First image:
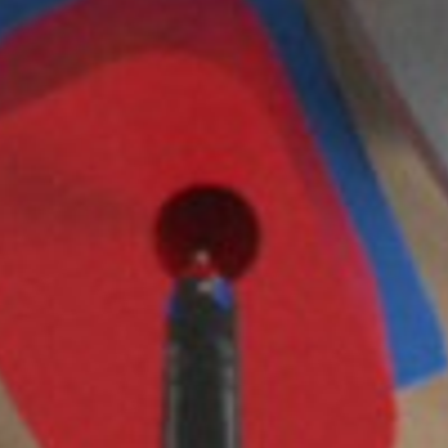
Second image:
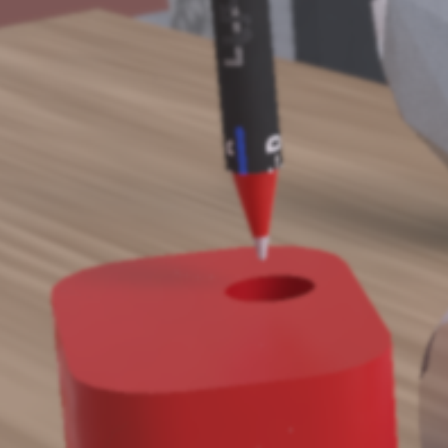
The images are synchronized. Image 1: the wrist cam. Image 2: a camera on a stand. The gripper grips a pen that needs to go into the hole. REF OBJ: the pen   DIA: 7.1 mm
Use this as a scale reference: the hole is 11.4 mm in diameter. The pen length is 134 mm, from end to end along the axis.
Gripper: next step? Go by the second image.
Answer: It's lined up and straight, so push it straight in.
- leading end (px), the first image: [201, 256]
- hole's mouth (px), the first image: [206, 237]
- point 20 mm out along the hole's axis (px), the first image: [207, 316]
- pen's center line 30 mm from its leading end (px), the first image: [200, 392]
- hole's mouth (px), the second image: [269, 288]
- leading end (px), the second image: [262, 258]
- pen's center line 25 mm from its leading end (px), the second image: [245, 63]
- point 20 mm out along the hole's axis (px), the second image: [258, 132]
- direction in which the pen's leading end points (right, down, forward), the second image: [0.09, 0.94, 0.34]
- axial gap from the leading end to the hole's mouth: 4.0 mm
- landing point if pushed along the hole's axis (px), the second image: [264, 289]
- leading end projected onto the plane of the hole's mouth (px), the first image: [201, 241]
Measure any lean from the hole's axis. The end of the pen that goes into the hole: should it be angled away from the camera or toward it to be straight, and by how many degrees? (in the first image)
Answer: Away from the camera, 1.6°
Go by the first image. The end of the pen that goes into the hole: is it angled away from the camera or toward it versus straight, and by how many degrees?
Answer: Toward the camera, 1.6°
